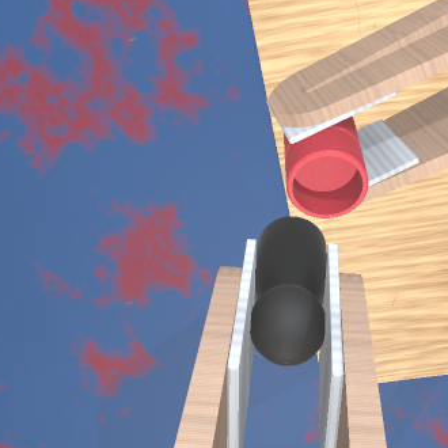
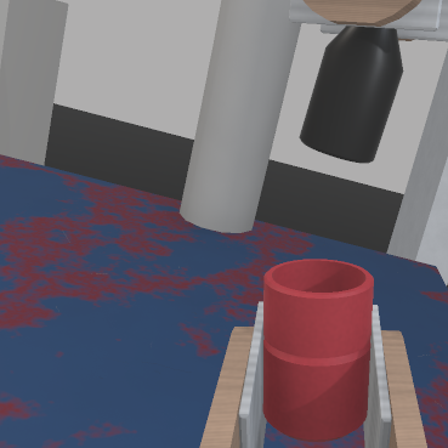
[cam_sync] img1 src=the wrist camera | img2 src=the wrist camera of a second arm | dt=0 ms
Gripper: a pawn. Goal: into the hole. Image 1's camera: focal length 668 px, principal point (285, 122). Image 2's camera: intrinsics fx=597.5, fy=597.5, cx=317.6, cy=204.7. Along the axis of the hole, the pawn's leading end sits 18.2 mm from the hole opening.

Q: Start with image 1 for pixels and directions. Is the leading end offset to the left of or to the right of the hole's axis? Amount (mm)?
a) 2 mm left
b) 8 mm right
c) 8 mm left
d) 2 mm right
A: c

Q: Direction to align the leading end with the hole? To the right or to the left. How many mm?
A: Right, 8 mm

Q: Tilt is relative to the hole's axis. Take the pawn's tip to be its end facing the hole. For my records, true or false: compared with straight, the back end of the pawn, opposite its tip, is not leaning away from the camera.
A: True

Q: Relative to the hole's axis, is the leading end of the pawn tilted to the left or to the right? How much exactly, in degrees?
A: Right, 2 degrees

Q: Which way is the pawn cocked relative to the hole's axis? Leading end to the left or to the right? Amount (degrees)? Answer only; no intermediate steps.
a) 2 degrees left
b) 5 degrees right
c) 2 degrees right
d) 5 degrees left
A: c
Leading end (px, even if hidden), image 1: (291, 247)
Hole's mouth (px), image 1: (327, 186)
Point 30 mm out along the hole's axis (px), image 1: (342, 289)
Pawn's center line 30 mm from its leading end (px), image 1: (287, 339)
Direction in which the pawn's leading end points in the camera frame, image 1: [0.03, -0.24, 0.97]
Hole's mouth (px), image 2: (318, 275)
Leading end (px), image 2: (335, 151)
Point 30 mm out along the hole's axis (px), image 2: (324, 75)
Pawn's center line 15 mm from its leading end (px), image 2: (364, 58)
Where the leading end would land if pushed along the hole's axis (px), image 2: (332, 260)
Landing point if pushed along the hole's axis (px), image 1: (288, 189)
